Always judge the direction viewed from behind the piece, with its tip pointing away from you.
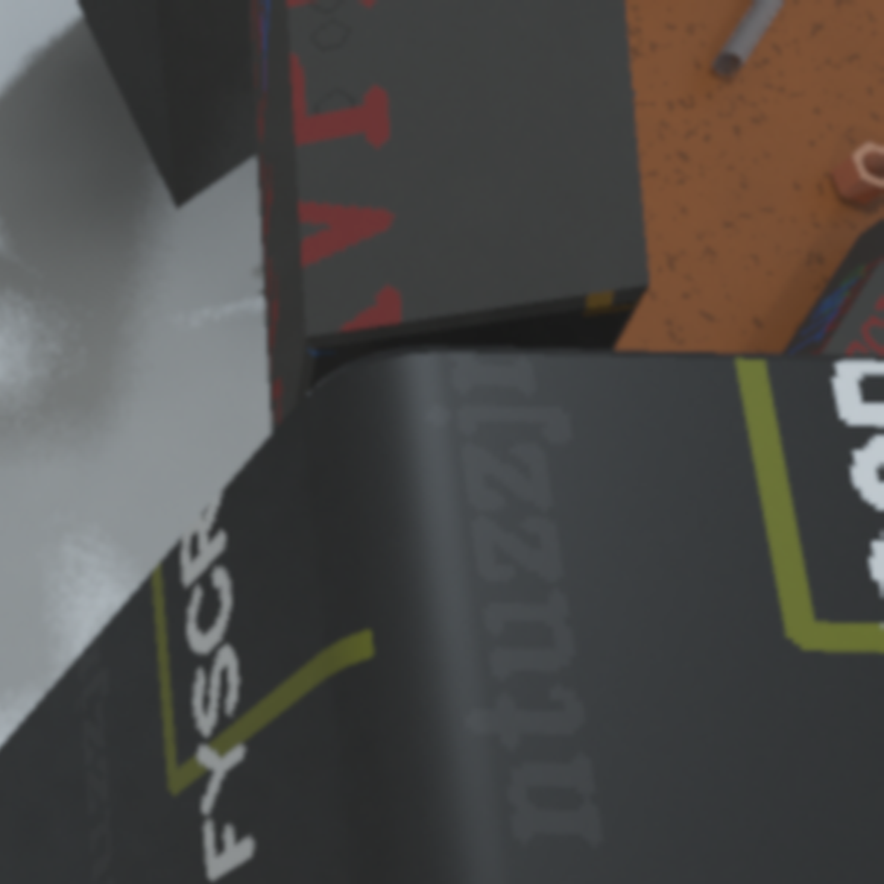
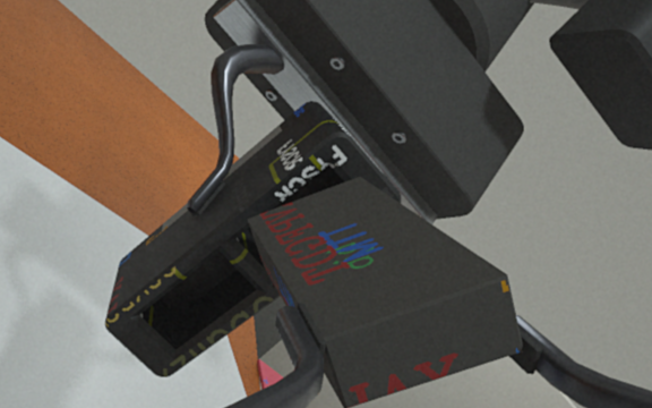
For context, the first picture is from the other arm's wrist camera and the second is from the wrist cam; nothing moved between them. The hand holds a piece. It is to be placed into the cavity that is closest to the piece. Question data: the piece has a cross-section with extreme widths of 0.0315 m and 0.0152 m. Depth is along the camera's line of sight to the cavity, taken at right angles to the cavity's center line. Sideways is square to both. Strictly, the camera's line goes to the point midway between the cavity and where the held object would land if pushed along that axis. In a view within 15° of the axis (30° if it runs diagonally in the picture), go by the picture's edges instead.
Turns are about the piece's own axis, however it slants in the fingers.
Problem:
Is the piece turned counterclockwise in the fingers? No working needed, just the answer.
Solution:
Yes

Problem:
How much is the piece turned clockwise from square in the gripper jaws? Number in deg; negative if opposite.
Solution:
-24
